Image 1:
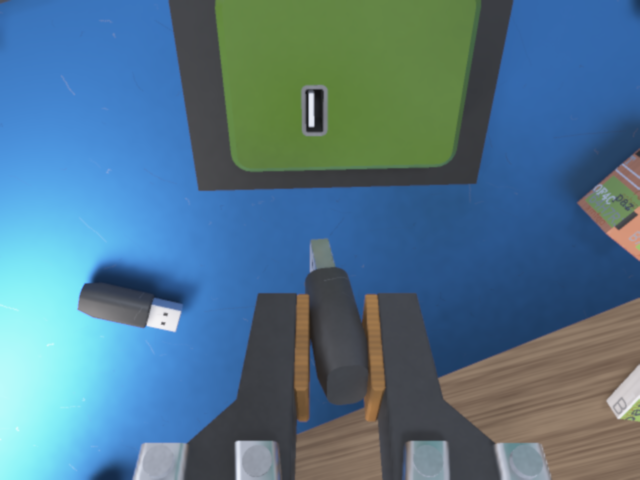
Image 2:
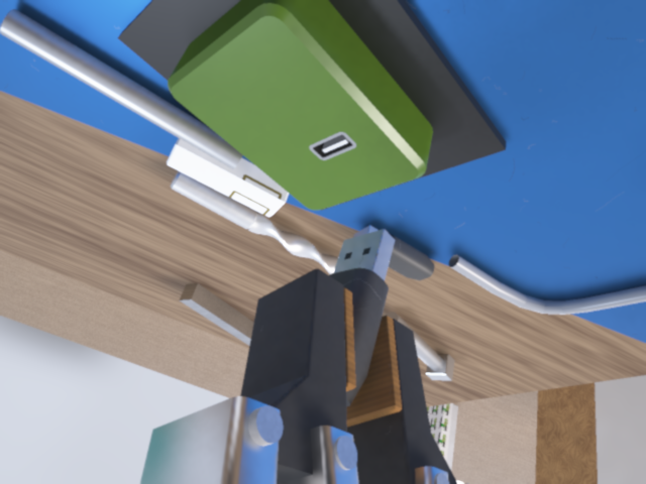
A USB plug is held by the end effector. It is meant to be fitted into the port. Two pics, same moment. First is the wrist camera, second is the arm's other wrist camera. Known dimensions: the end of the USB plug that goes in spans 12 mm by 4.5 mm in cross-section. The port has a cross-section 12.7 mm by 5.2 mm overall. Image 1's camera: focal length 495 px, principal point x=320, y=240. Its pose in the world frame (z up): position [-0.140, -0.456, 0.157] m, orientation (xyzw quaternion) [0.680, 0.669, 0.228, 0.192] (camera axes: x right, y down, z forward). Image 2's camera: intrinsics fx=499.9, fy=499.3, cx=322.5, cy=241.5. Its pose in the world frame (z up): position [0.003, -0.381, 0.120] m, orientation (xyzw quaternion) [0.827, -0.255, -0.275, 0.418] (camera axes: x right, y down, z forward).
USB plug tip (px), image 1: x=318, y=258
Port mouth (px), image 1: x=314, y=111
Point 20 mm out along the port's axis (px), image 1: x=318, y=139
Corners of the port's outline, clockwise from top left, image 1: x=305, y=89, x=323, y=88, x=323, y=132, x=305, y=132
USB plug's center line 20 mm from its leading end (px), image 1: x=331, y=315
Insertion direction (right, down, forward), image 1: [-0.05, -0.57, 0.82]
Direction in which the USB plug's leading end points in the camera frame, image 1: [-0.14, -0.58, 0.80]
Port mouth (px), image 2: x=332, y=146
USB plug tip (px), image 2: x=369, y=239
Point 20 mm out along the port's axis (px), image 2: x=315, y=199
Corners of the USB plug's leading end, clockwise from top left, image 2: x=343, y=239, x=384, y=227, x=395, y=239, x=355, y=250
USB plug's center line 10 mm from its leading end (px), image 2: x=358, y=275
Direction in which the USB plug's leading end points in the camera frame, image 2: [0.28, -0.78, 0.56]
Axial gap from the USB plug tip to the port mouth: 39 mm
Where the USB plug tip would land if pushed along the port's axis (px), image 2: x=397, y=120
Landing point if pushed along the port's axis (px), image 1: x=312, y=184
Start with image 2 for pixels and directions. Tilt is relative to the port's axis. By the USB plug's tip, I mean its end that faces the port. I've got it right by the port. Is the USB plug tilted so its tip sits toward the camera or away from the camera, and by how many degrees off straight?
Tip away from the camera, 4°
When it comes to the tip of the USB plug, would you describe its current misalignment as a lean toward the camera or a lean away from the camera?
Away
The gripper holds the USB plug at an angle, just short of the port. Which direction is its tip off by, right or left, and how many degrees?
Right, 3 degrees
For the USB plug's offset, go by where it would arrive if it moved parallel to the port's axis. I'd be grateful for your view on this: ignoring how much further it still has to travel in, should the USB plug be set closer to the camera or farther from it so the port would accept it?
farther
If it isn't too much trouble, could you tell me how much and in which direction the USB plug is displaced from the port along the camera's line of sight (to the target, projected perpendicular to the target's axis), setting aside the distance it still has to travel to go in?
17 mm toward the camera
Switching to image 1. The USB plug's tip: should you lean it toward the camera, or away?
away
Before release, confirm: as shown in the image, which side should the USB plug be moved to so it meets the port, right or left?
Right
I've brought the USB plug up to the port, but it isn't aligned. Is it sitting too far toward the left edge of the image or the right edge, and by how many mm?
The left edge, 3 mm
